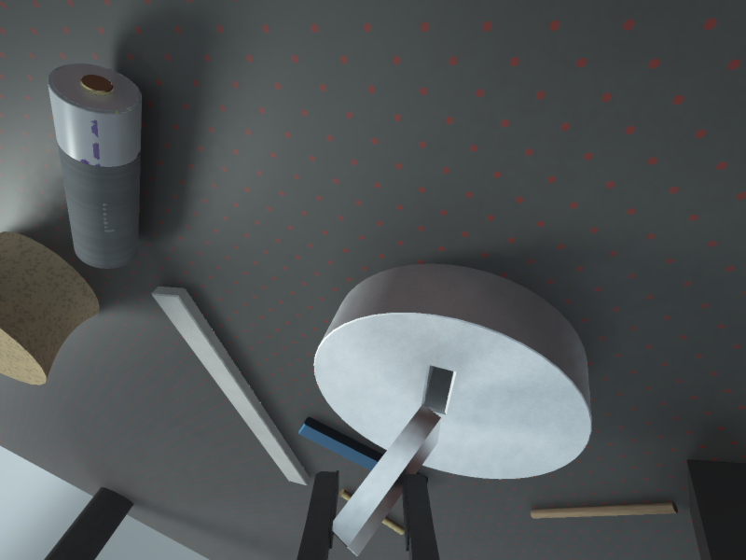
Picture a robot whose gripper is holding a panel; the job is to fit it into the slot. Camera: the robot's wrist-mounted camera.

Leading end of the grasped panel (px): [431, 424]
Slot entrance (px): [437, 391]
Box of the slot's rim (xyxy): [423, 366, 453, 413]
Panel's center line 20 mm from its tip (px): [393, 475]
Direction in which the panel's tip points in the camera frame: [0.64, -0.63, 0.45]
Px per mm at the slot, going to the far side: 1.7
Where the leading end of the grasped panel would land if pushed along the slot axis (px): [435, 404]
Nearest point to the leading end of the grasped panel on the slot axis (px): [432, 410]

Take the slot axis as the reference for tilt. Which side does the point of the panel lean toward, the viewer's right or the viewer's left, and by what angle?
The viewer's right, 22°

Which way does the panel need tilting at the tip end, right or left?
Left

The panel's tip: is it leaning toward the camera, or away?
toward

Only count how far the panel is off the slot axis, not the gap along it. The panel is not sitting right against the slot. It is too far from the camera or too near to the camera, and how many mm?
Too far from the camera, by 8.3 mm.

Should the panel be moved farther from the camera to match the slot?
No
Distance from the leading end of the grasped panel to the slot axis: 8.3 mm
